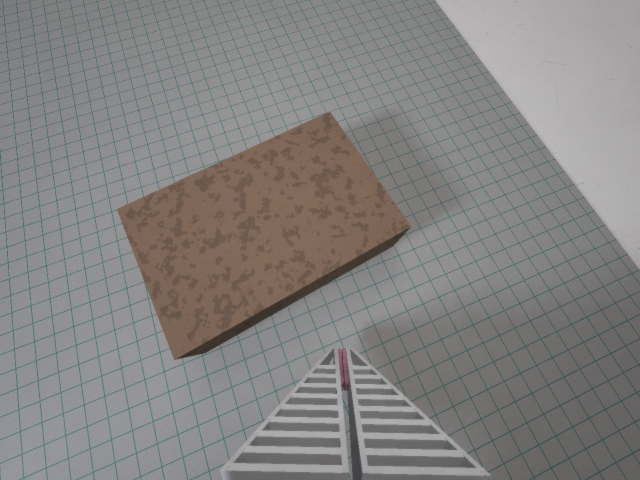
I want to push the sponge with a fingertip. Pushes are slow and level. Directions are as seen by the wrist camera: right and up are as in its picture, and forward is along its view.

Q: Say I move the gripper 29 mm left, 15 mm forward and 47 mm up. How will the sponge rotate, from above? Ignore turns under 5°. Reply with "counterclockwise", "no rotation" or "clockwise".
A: no rotation
